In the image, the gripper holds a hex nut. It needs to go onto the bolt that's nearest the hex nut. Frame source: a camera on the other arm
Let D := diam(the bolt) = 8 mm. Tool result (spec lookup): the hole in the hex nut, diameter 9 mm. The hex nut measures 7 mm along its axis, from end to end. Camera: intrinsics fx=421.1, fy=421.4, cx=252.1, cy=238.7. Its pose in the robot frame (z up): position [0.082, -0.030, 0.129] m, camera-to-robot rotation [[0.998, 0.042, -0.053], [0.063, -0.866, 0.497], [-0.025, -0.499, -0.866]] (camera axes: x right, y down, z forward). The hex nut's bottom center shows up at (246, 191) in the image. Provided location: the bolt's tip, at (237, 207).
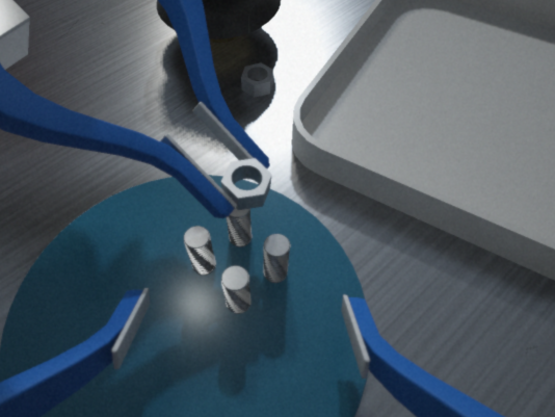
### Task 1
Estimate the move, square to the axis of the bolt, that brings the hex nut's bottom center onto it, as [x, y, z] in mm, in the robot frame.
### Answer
[-2.8, -2.6, 0.0]
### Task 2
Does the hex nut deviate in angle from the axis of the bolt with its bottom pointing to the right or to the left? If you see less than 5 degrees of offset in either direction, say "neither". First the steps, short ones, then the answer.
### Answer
Bottom at (246, 191)
10 mm back along its center line: (246, 170)
If it were straight, that would be at (245, 169)
The difference has a component of 1.5 px to the right
At about 3.57 px/mm, that's 1.5 / 3.57 = 0.4 mm
Its top leans asin(0.4 / 10) = 2° that way, so its bottom points to the left
Final answer: neither
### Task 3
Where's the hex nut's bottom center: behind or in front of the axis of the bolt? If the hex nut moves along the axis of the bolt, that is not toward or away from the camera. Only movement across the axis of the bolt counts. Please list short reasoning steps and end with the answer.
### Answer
Bottom at (246, 191), bolt at (237, 207)
Gap along the axis ≈ 4.7 mm
Pushed straight on, it lands at (247, 200)
Its miss has a component of 5.9 px away from the viewer
Scale that way ≈ 2.67 px/mm
Offset = 5.9 / 2.67 = 2.2 mm
Final answer: behind
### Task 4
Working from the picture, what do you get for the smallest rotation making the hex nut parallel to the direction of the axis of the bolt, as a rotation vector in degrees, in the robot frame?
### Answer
[-2, -3, 0]
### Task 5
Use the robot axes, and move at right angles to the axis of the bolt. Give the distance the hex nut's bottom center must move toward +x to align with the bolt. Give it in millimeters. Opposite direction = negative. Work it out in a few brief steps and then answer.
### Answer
Move to the right ≈ -3.1 mm, along [0.99, 0.14, 0.00]
Move away from the viewer ≈ -2.2 mm, along [-0.14, 0.99, 0.00]
x: -3.1 × 0.99 + -2.2 × -0.14 = -2.8 mm
Final answer: -2.8
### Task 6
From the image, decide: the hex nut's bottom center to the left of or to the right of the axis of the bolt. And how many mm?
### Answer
3.1 mm right
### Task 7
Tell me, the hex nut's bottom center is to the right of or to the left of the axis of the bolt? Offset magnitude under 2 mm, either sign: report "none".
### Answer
right
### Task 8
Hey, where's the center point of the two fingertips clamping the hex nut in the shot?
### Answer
(247, 191)
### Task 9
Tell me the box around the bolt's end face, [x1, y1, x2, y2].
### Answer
[225, 196, 249, 217]
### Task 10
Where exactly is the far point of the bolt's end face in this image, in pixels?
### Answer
(236, 196)
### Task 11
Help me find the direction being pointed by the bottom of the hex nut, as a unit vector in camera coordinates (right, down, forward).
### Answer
[-0.02, 0.47, 0.88]
